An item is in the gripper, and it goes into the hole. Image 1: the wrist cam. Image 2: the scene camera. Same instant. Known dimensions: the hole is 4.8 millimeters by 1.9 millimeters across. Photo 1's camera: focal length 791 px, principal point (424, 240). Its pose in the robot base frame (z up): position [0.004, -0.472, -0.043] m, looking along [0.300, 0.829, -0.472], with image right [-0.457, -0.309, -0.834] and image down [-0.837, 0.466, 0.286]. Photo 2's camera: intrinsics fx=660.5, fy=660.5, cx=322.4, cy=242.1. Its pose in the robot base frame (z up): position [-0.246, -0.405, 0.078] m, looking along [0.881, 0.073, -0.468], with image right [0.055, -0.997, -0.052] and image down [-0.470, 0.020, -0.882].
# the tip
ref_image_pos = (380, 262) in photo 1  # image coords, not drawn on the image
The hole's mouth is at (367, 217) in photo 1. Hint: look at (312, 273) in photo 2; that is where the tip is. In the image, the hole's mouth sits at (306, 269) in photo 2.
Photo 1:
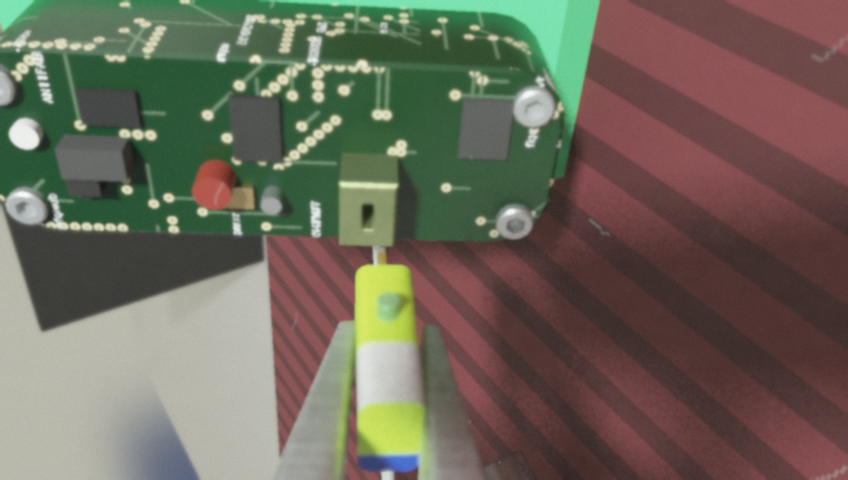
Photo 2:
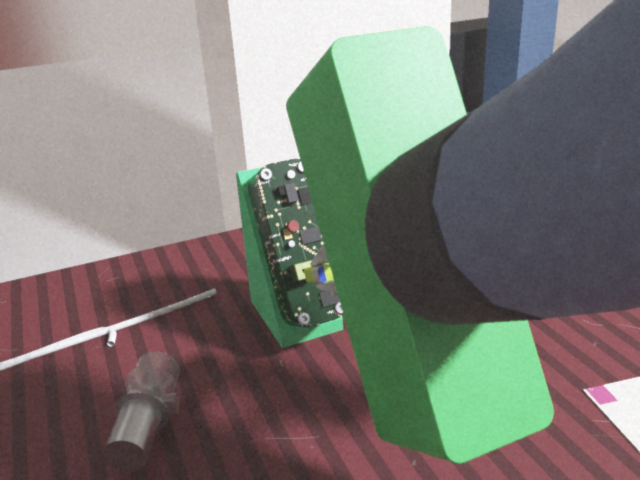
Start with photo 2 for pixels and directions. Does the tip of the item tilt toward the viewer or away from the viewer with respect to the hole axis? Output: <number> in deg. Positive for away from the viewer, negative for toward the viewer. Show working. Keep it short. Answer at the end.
If it were straight, the item would be seen about 18° from end-on
It's seen about 17° from end-on
Its rear end leans 18 - 17 = 1° toward the viewer, so its tip points away from the viewer
Answer: 1

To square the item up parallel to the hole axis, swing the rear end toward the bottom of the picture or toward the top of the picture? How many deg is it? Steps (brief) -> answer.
Tip at (312, 273)
30 mm back along its center line: (331, 272)
If it were straight, that would be at (332, 268)
The difference has a component of 2.9 px toward the bottom of the picture
At about 2.19 px/mm, that's 2.9 / 2.19 = 1.3 mm
Its rear end leans asin(1.3 / 30) = 2° that way, so its tip points toward the top of the picture
Answer: up, 2 degrees

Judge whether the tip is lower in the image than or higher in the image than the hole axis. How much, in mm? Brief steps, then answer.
Tip at (312, 273), hole at (306, 269)
Gap along the axis ≈ 9.8 mm
Pushed straight in, it lands at (306, 274)
Its miss has a component of 4.1 px toward the bottom of the picture
Scale that way ≈ 1.95 px/mm
Offset = 4.1 / 1.95 = 2.1 mm
Answer: lower, 2.1 mm

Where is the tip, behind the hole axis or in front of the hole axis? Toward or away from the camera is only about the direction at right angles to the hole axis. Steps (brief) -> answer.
Photo 2: tip at (312, 273), hole at (306, 269)
Photo 1: tip at (380, 262), hole at (367, 217)
Let g be the gap along the axis, d the offset away from photo 2's camera, and s the offset downward in photo 2
s ≈ 2.1 mm
In photo 2 it looks 2.3 mm out along the axis: 0.31 g + 0.95 d - 0.01 s = 2.3
In photo 1 it looks 6.3 mm out along the axis: 0.58 g - 0.81 d + 0.03 s = 6.3
Solving: g = 9.7 mm, d = -0.7 mm
Answer: in front

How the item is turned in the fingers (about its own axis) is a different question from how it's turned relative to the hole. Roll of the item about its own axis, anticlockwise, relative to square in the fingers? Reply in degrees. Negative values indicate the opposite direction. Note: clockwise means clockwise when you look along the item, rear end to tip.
0
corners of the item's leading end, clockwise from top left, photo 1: (376, 250), (386, 250), (385, 273), (375, 273)
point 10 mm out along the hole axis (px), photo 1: (366, 258)
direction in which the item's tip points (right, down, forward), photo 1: [-0.08, -0.63, 0.77]
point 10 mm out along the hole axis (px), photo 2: (312, 268)
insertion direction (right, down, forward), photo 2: [-0.32, 0.11, 0.94]
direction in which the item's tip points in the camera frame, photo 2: [-0.30, 0.06, 0.95]
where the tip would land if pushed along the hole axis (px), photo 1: (381, 222)
